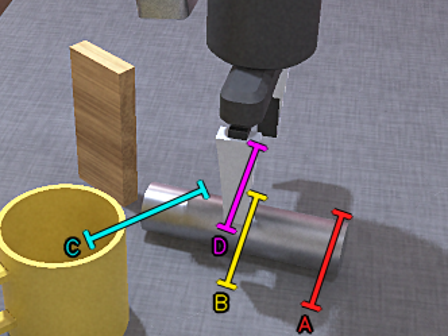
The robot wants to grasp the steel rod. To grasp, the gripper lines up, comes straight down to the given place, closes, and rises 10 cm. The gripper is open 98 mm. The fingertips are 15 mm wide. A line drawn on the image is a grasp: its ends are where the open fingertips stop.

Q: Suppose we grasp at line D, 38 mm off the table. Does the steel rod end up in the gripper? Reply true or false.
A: false
